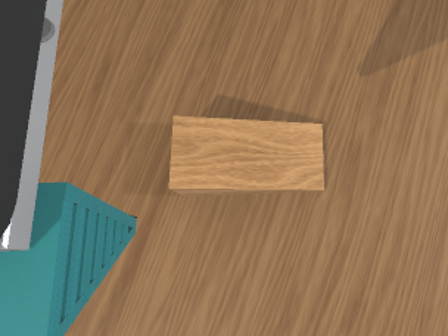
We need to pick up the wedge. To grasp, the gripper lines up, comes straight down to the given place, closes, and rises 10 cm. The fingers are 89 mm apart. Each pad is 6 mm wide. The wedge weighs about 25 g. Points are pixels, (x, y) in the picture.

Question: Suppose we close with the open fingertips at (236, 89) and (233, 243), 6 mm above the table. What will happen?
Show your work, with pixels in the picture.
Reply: Way in: clear.
The fingers overlap it by 11 mm from their tips.
Width at the pads: 38 mm
Once gripped, the pads press on it head-on.
Weight: about 25 g
Center of mass: (234, 157), 0 mm horizontally from the middle of where it's gripped
The pads can hold that.
Answer: It's held firmly, and lifts cleanly.
